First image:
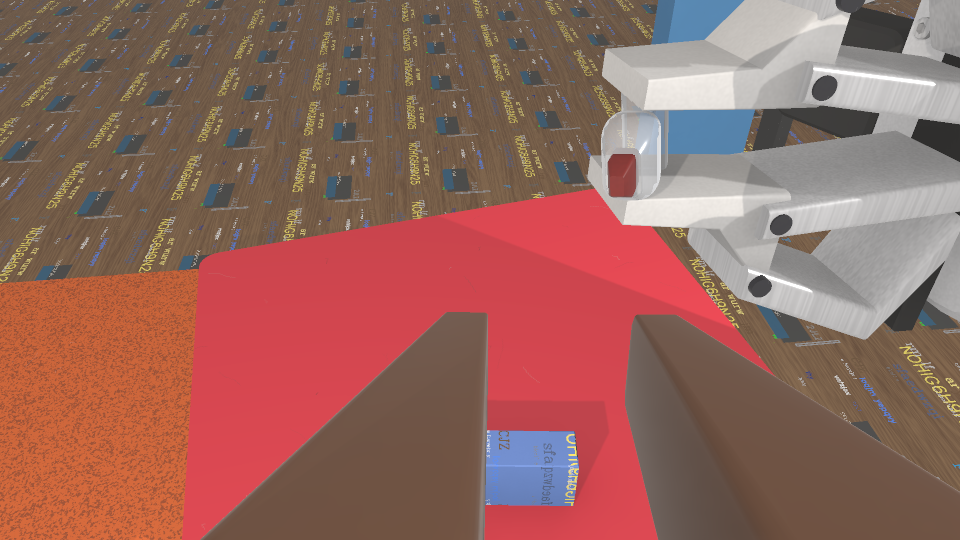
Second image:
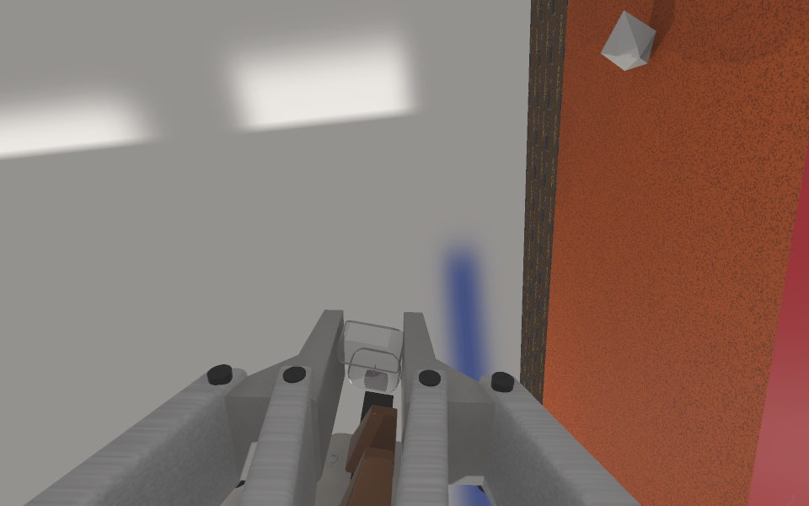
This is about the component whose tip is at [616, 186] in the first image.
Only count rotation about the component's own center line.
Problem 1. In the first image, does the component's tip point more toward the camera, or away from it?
Toward
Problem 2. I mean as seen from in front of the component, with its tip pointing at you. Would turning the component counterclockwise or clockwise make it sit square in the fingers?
Clockwise
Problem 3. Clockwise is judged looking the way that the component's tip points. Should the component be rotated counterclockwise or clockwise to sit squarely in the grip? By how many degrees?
Counterclockwise, 10°
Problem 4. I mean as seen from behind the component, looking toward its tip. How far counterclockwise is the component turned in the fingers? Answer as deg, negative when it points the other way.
-10
